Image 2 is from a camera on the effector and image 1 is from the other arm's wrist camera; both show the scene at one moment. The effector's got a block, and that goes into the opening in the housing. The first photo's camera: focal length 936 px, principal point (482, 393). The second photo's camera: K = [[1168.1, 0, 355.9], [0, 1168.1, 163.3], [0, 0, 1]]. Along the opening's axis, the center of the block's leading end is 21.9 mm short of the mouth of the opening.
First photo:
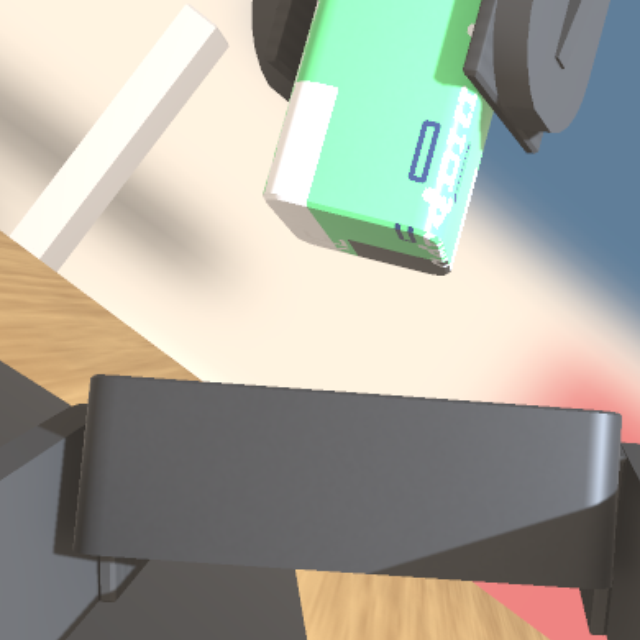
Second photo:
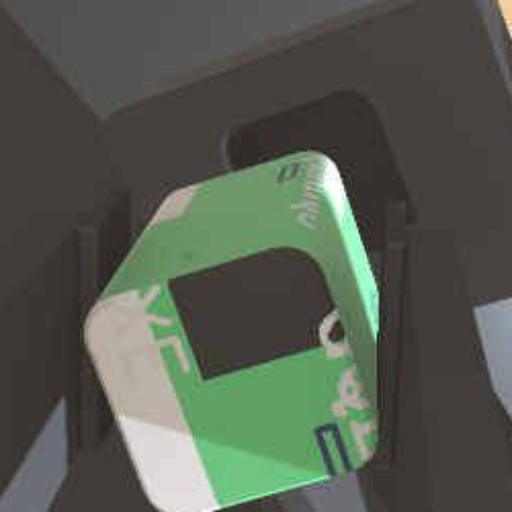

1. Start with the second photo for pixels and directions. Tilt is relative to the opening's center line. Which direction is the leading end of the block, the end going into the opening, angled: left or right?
left
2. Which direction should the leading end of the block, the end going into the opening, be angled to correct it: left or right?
right
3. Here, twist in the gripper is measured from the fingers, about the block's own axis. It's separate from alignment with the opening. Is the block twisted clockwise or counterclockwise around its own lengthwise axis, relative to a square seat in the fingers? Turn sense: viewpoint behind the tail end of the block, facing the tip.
Counterclockwise
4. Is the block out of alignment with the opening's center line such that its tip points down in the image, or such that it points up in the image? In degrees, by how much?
Down, 4.3°
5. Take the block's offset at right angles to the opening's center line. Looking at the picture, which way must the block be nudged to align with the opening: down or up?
Up
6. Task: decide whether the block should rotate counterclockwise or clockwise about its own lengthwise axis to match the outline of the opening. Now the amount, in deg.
Counterclockwise, 3.5°
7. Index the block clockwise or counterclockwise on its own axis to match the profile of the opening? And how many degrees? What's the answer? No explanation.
Counterclockwise, 3.5°
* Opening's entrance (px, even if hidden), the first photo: (365, 405)
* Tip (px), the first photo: (361, 240)
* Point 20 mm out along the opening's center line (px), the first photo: (376, 257)
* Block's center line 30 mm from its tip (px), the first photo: (419, 31)
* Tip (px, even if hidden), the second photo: (270, 254)
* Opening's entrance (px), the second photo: (318, 186)
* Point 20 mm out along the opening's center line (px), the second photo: (284, 235)
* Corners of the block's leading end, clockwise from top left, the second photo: (158, 199), (326, 147), (379, 309), (216, 357)
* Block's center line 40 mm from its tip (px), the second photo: (232, 385)
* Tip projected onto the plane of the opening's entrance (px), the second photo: (308, 198)
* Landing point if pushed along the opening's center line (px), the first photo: (348, 403)
